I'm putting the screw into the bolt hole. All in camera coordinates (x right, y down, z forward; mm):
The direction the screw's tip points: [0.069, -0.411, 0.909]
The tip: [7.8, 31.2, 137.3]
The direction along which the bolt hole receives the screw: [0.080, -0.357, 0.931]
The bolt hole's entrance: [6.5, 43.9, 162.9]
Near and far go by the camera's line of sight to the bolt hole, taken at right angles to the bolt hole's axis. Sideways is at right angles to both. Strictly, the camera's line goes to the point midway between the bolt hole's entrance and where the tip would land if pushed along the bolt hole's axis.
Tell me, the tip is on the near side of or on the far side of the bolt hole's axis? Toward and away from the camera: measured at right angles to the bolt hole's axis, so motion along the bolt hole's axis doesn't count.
near side
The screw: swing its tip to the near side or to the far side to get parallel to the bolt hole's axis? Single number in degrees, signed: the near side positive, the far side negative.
-3
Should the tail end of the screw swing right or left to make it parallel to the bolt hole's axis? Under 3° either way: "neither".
neither
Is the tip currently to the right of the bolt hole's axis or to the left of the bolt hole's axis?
right
